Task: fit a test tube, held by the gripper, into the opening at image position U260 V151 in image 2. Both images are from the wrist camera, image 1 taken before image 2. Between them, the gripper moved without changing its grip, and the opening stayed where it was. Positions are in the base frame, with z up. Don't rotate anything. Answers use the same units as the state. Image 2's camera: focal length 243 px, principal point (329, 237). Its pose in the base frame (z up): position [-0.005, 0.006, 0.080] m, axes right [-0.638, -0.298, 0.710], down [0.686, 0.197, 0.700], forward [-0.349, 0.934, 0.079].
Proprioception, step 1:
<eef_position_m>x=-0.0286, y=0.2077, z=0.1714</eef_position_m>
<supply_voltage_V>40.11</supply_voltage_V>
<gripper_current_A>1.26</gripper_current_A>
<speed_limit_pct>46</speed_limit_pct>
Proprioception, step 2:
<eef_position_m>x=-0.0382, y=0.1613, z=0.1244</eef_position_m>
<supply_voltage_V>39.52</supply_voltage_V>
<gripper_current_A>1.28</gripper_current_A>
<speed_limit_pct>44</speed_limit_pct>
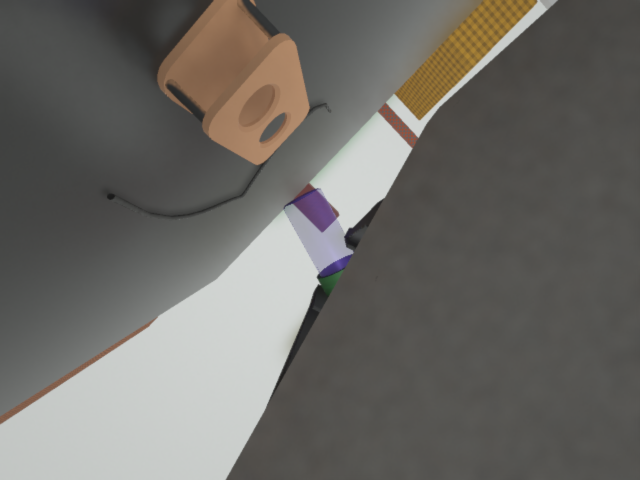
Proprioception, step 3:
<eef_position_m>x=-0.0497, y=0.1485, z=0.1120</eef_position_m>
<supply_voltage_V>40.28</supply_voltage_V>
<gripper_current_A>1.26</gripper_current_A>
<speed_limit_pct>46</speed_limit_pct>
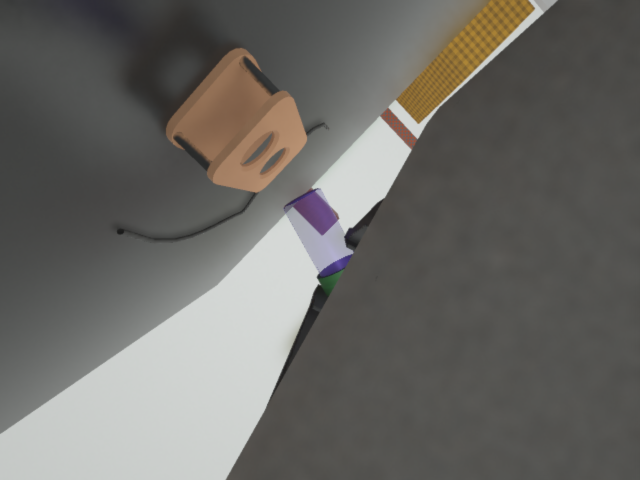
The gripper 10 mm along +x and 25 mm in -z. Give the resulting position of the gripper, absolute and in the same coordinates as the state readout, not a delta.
x=-0.0397, y=0.1485, z=0.0870
